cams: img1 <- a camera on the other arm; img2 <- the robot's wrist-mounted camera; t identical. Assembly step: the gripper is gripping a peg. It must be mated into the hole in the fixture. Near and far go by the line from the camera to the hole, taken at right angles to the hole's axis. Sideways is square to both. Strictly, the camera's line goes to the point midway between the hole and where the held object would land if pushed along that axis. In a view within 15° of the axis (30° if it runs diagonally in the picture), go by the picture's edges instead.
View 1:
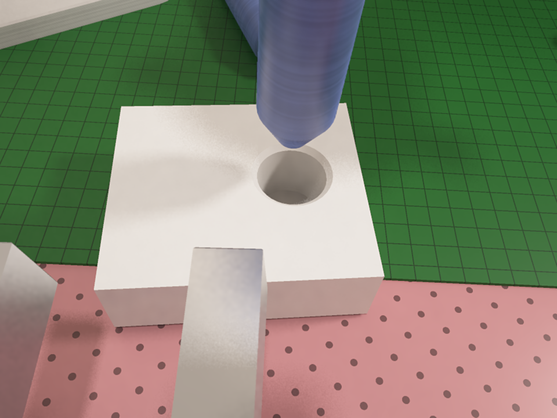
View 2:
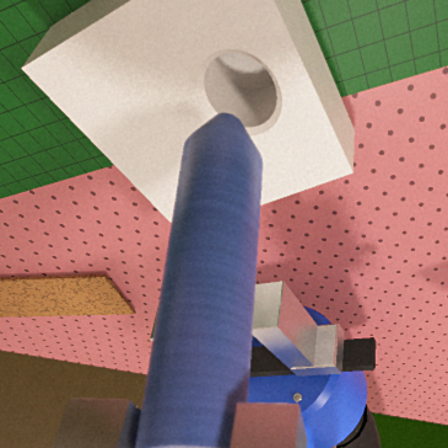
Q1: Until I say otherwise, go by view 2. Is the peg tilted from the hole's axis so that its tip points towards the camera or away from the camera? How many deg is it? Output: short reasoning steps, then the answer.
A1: If it were straight, the peg would be seen about 35° from end-on
It's seen about 41° from end-on
Its rear end leans 41 - 35 = 6° away from the camera, so its tip points towards the camera
Final answer: 6 degrees towards
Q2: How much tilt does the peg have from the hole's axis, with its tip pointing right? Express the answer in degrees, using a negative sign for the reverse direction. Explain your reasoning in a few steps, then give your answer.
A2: Tip at [227, 127]
50 mm back along its center line: [213, 257]
If it were straight, that would be at [197, 241]
The difference has a component of 19.4 px right
At about 3.93 px/mm, that's 19.4 / 3.93 = 4.9 mm
Its rear end leans asin(4.9 / 50) = 6° that way, so its tip points left
Final answer: -6
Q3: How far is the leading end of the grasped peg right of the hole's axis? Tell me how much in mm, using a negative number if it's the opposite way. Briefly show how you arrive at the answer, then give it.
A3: Tip at [227, 127], hole at [240, 96]
Gap along the axis ≈ 18.0 mm
Pushed straight in, it lands at [236, 95]
Its miss has a component of 4.2 px left
Scale that way ≈ 3.2 px/mm
Offset = 4.2 / 3.2 = 1.3 mm
Final answer: -1.3
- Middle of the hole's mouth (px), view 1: [292, 172]
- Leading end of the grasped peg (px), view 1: [292, 135]
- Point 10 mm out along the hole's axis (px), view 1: [294, 153]
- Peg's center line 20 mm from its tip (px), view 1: [298, 93]
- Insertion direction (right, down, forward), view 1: [-0.05, 0.58, 0.81]
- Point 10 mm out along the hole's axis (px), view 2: [235, 113]
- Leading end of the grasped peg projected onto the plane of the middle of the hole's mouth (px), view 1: [288, 171]
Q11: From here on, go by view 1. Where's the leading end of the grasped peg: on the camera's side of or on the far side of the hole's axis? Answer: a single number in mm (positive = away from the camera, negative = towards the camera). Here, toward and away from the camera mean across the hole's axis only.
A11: 0.6
